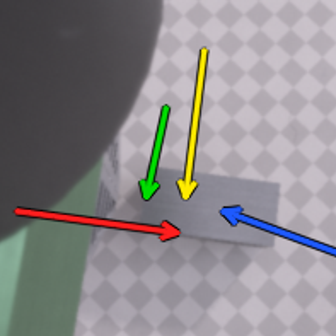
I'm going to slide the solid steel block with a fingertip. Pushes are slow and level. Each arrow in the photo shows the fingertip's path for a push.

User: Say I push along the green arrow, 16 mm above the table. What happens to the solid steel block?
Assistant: It slides, and turns counterclockwise by about 30° (seen from above).

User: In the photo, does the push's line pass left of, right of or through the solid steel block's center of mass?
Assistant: Left of it

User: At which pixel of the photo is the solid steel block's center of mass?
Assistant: [207, 208]

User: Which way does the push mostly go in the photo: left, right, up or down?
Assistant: down
